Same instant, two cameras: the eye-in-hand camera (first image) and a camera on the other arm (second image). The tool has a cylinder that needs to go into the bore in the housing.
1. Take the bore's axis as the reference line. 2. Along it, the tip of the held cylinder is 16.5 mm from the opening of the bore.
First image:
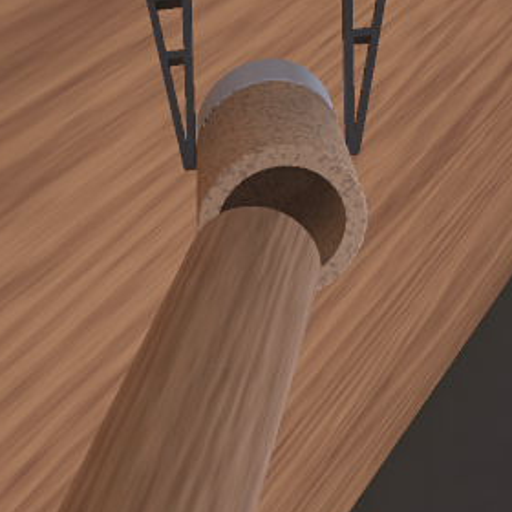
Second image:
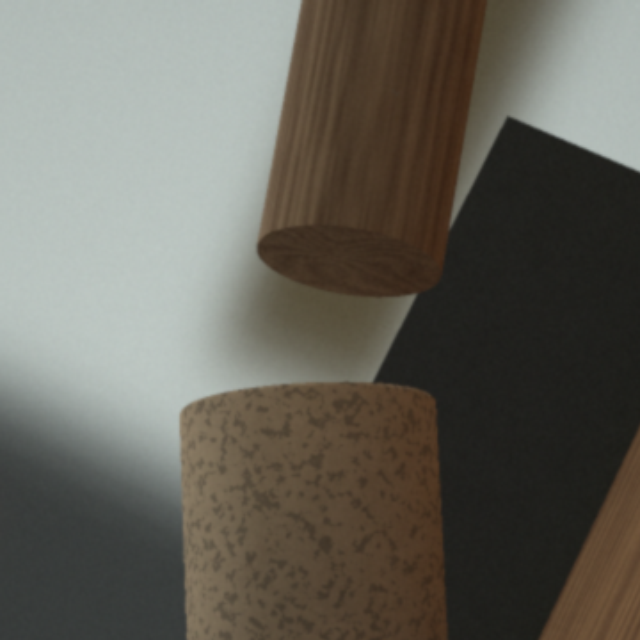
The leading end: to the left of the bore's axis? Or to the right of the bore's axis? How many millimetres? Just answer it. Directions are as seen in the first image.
Left, 5.4 mm
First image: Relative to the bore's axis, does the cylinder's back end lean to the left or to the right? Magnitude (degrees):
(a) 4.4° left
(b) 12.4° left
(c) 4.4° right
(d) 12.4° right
b
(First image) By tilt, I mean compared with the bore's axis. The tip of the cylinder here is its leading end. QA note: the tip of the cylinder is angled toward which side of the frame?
Right
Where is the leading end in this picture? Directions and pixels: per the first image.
(252, 267)
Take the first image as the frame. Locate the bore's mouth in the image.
(280, 226)
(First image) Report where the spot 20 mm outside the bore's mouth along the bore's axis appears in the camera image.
(288, 275)
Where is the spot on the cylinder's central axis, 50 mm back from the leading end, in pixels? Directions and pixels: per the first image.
(184, 444)
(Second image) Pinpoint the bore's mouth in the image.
(306, 407)
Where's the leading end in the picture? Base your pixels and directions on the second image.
(347, 264)
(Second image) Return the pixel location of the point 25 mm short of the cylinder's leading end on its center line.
(383, 59)
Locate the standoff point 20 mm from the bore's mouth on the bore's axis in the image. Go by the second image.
(299, 236)
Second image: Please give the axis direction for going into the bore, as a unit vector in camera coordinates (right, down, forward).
[0.04, 1.00, -0.06]
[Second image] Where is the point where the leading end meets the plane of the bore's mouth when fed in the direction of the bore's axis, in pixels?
(354, 405)
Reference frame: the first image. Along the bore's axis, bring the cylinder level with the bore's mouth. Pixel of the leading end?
(248, 227)
